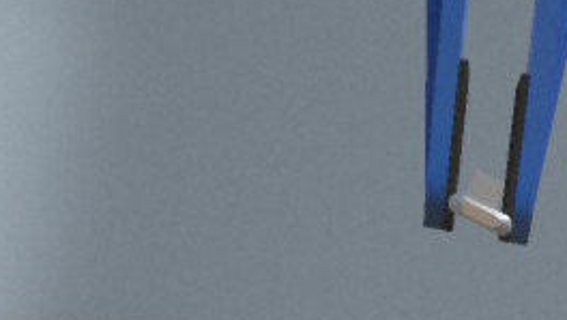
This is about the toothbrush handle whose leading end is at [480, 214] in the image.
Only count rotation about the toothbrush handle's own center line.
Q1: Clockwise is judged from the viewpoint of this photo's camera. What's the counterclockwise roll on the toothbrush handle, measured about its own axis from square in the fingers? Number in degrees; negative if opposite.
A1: -15.4

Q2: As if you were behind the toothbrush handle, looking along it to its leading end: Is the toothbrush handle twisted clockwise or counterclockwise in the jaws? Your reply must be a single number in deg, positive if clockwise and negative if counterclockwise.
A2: -15.4
